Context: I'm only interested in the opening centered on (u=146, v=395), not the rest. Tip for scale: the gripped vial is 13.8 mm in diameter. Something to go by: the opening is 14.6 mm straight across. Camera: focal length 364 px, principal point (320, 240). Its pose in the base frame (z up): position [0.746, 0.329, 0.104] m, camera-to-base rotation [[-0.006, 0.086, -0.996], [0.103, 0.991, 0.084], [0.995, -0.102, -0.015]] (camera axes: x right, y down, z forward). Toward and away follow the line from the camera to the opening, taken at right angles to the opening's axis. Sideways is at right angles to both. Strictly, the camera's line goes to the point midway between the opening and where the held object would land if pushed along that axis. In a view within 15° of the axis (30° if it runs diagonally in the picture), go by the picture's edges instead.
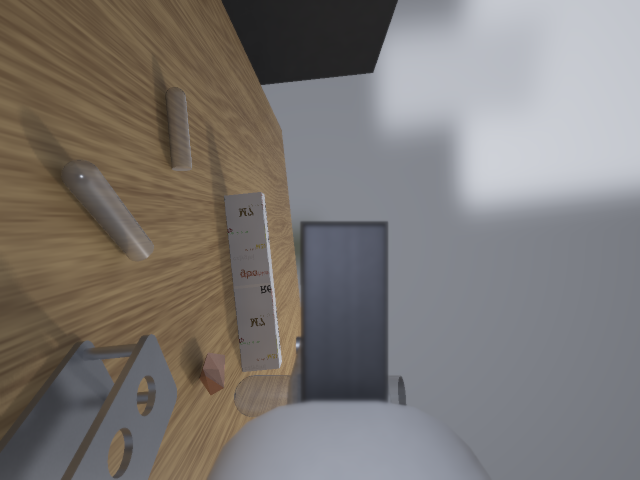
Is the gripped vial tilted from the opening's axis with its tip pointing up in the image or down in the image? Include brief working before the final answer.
Tip at (234, 395)
50 mm back along its center line: (375, 396)
If it were straight, that would be at (374, 382)
The difference has a component of 14.1 px down in the image
At about 3.07 px/mm, that's 14.1 / 3.07 = 4.6 mm
Its back end leans asin(4.6 / 50) = 5° that way, so its tip points up in the image
=> Up
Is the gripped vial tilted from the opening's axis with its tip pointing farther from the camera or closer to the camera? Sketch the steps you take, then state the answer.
If it were straight, the gripped vial would be seen about 75° from end-on
It's seen about 77° from end-on
Its back end leans 77 - 75 = 2° farther from the camera, so its tip points closer to the camera
=> Closer
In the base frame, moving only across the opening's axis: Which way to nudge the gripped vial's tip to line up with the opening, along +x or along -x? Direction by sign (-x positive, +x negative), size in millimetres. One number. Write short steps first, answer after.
Move down in the image ≈ -3.0 mm, along [0.44, 0.90, 0.00]
Move farther from the camera ≈ 9.1 mm, along [-0.90, 0.44, 0.00]
x: -3.0 × 0.44 + 9.1 × -0.9 = -9.5 mm
=> 9.5
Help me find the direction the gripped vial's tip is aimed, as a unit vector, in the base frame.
[-0.01, -0.10, -1.00]
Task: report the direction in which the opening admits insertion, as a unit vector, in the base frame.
[0.00, 0.00, -1.00]
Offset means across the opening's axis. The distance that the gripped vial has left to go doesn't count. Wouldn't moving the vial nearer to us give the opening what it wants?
No
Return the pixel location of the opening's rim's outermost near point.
(136, 396)
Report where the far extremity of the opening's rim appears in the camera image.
(155, 394)
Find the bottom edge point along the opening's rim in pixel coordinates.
(145, 416)
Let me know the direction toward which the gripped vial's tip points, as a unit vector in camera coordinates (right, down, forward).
[-1.00, 0.00, 0.01]
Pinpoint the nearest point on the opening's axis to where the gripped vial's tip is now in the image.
(241, 386)
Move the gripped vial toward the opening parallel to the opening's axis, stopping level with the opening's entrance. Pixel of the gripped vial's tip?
(133, 405)
